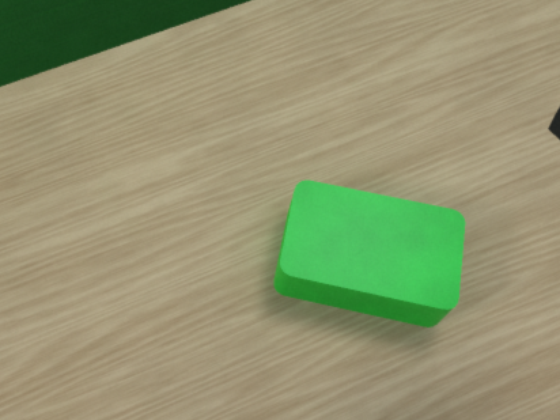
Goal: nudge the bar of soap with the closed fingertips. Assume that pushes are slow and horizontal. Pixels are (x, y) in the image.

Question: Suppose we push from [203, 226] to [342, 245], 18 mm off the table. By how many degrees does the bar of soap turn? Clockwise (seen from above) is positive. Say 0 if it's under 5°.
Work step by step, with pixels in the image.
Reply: In the image, it goes mostly right.
The center of mass is at [367, 253]. Projected to the push's height, it's at [369, 248].
The push's line passes through the center of mass.
Pushing right, through the center of mass, slides it with almost no turn.
Answer: 0
